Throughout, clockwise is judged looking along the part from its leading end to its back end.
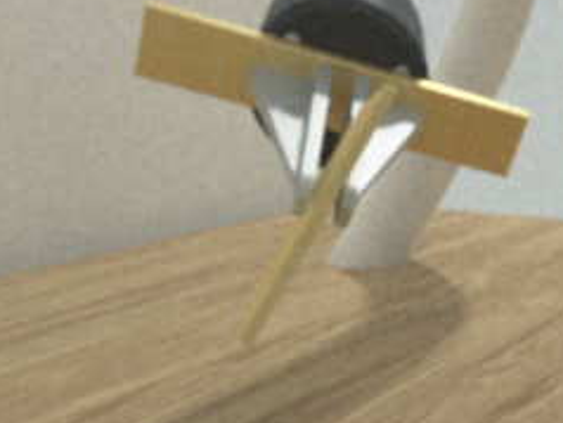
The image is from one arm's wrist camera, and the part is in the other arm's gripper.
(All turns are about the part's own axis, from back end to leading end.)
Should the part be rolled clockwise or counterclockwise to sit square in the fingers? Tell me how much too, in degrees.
counterclockwise, 16°
